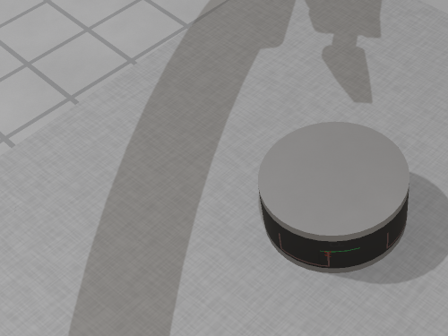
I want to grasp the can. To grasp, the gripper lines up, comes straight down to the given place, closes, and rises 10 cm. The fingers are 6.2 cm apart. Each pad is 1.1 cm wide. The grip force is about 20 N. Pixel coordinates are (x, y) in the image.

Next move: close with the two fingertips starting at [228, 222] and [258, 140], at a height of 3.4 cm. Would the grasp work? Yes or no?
No
